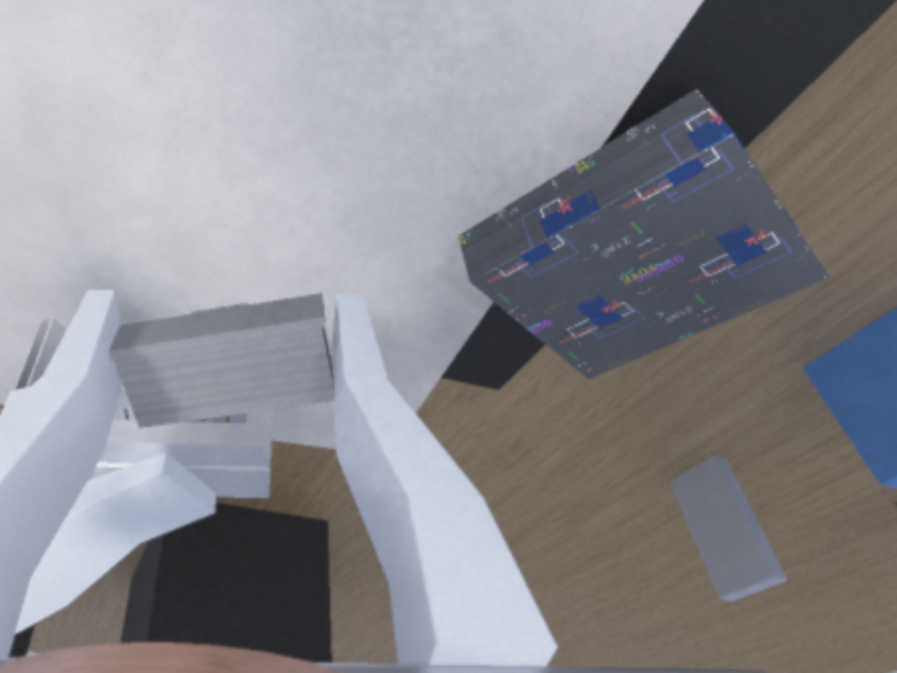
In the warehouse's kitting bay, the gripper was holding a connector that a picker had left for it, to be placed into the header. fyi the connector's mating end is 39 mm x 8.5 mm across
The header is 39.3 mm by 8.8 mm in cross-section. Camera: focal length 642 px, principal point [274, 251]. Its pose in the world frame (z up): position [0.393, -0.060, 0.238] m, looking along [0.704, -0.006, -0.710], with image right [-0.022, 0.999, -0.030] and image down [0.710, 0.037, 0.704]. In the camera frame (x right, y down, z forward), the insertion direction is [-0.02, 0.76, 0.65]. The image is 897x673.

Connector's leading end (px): [237, 401]
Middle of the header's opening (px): [163, 405]
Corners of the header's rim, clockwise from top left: [83, 387], [248, 392], [246, 423], [73, 419]
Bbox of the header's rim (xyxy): [73, 387, 248, 423]
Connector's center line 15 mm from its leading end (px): [220, 338]
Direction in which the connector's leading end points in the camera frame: [0.20, 0.89, 0.42]
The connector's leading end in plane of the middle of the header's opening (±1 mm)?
No
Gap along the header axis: 19 mm
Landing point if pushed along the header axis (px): [238, 456]
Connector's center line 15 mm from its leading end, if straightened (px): [236, 351]
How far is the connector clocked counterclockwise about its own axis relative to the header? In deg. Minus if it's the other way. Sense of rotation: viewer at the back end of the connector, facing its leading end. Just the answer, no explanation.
0
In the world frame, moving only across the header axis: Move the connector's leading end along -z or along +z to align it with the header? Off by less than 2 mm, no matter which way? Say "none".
-z
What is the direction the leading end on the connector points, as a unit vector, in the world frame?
[0.92, 0.23, 0.32]
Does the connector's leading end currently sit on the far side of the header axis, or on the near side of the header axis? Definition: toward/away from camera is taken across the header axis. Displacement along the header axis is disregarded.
Near side
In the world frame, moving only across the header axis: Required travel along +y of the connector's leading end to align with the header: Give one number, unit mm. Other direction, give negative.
-19
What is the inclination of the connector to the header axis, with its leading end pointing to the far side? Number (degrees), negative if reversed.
-17
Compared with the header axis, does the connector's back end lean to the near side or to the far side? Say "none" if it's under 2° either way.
Far side
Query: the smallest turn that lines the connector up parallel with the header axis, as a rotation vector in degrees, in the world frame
[1, 15, -13]
